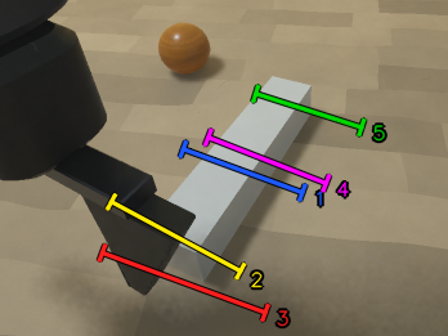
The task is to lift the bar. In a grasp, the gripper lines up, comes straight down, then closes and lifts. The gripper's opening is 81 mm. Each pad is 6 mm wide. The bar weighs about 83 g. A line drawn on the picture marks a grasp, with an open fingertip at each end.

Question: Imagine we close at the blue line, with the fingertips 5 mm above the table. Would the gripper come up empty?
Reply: No
